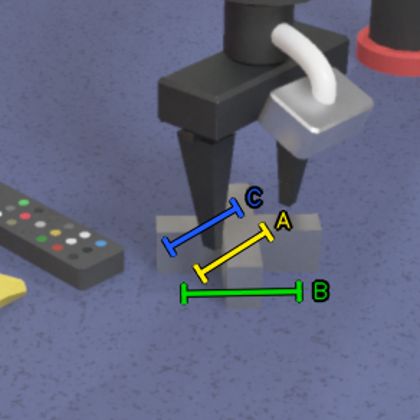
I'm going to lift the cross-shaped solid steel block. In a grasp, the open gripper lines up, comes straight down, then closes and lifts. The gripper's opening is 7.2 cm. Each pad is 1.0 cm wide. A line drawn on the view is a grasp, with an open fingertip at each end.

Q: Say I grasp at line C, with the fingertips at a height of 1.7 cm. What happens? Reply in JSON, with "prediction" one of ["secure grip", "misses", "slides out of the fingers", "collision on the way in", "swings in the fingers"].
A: {"prediction": "collision on the way in"}
